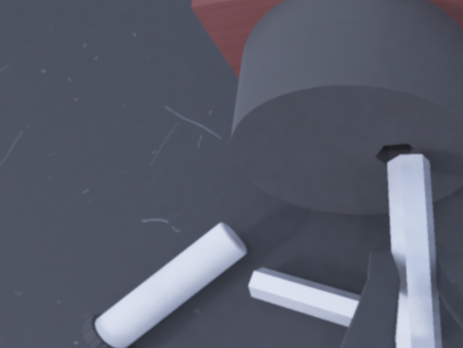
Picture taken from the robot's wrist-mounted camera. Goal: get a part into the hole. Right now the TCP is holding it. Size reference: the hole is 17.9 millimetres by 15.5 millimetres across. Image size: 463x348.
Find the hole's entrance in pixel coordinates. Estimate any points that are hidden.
[397, 155]
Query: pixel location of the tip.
[408, 162]
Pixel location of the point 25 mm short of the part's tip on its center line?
[412, 226]
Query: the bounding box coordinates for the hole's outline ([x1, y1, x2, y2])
[375, 143, 420, 166]
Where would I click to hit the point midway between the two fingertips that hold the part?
[412, 266]
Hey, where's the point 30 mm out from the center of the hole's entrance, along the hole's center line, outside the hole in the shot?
[397, 228]
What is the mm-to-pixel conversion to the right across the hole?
2.6
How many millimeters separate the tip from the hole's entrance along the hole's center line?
3 mm
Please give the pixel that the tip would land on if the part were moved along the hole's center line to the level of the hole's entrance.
[408, 155]
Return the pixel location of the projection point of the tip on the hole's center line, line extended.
[397, 162]
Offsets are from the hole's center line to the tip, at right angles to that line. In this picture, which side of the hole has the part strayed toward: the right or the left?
It has strayed toward the right.
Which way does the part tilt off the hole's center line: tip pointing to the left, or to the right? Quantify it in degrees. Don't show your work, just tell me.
Left, 4°
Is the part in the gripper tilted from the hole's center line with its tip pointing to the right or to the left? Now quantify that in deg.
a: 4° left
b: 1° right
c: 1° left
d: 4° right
a
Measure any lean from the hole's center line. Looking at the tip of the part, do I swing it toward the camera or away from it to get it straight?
Away
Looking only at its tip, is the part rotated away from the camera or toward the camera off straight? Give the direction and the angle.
Toward the camera, 8°
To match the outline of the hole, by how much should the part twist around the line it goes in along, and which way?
Anticlockwise, 13°.
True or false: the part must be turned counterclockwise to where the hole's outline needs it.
True
